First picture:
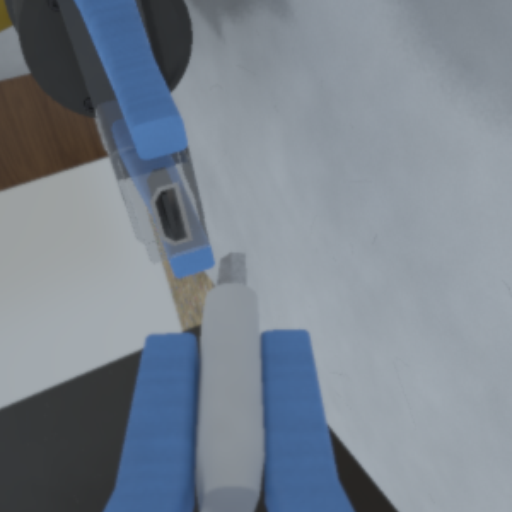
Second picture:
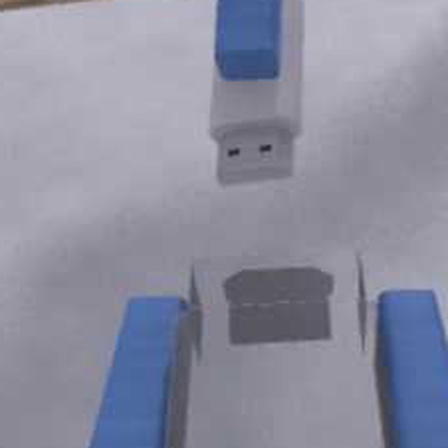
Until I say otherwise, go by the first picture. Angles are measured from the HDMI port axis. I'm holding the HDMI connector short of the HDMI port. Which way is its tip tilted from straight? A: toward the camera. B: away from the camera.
A
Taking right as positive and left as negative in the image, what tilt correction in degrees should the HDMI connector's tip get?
-18°
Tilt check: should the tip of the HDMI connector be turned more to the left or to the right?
left
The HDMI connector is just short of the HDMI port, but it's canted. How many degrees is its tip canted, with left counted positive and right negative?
-18°
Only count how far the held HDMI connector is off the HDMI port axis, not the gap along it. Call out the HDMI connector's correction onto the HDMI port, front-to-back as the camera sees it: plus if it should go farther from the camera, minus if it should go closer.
+3.5 mm
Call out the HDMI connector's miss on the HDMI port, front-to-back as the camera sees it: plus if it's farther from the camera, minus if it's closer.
-3.5 mm
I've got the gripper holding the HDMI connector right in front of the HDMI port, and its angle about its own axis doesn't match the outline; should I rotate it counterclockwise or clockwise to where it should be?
Rotate it 15° counterclockwise.
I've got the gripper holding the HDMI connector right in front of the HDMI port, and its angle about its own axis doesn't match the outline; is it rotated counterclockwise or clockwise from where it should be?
It's rotated 15° clockwise from where it should be.
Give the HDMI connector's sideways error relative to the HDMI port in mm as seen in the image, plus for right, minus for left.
+6.2 mm
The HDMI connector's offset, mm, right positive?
6.2 mm
